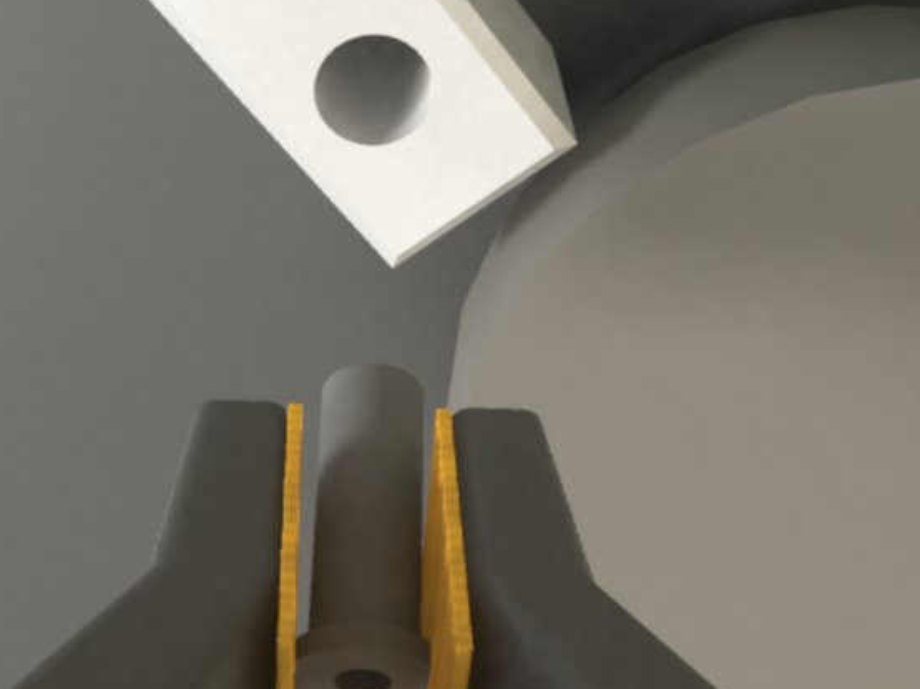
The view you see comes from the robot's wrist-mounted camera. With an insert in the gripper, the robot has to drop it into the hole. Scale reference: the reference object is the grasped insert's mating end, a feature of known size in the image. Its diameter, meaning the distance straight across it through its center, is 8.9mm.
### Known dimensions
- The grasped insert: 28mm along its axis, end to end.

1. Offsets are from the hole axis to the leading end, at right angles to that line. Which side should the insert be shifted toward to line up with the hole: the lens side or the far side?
the lens side
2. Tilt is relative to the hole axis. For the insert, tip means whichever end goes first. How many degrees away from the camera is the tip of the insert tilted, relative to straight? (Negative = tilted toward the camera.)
-16°
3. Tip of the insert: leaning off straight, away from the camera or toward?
Toward
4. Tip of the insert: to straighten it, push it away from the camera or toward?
Away
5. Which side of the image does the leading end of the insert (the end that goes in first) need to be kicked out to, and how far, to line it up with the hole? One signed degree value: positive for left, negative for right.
3°
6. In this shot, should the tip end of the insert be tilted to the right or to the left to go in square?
It should be tilted to the left.
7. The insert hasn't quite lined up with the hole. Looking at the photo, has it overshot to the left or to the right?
It has overshot to the left.
